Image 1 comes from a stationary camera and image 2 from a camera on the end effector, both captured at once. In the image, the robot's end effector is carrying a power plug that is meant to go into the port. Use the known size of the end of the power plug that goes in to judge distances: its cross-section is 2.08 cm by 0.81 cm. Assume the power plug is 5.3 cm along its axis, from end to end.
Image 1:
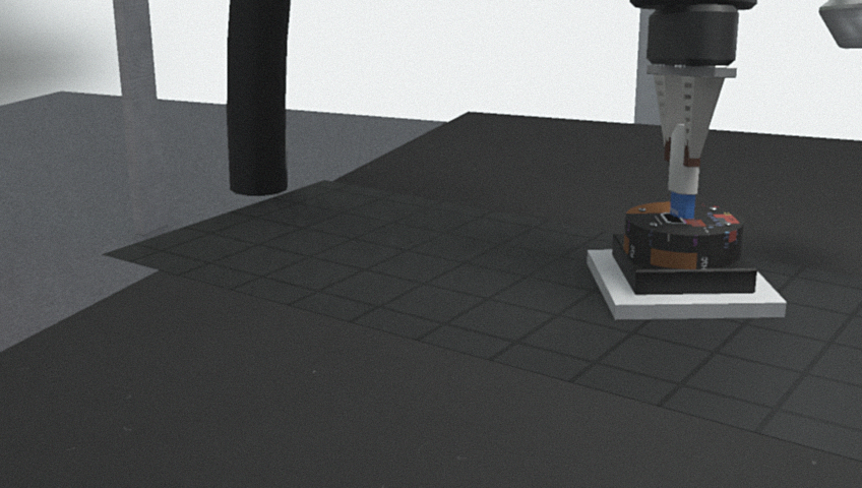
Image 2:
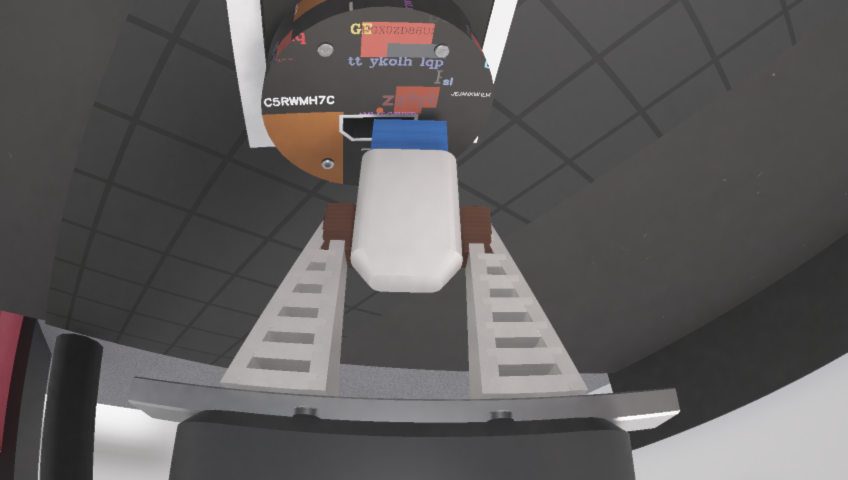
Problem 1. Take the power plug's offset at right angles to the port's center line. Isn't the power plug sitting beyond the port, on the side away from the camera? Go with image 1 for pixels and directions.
No
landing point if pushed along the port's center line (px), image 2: (408, 121)
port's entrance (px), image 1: (672, 218)

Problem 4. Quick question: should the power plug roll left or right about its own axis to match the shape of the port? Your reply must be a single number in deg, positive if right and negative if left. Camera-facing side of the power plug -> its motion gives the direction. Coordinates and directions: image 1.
-5

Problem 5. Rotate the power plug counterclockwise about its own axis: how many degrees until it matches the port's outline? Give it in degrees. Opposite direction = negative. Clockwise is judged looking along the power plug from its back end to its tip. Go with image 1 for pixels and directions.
-5

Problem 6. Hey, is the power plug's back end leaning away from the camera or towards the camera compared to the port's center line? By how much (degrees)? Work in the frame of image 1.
away, 9°

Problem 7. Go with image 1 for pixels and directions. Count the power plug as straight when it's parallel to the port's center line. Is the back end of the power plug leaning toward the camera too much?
No
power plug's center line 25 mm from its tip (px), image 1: (683, 173)
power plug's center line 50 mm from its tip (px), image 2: (406, 274)
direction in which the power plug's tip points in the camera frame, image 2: [0.00, -0.80, 0.60]
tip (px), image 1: (680, 216)
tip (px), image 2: (409, 130)
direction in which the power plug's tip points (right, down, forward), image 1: [-0.03, 0.99, 0.17]
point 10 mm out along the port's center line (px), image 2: (380, 150)
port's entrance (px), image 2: (378, 127)
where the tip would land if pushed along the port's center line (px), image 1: (680, 222)
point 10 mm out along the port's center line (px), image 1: (673, 201)

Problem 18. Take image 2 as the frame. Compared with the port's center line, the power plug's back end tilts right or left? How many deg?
left, 8°
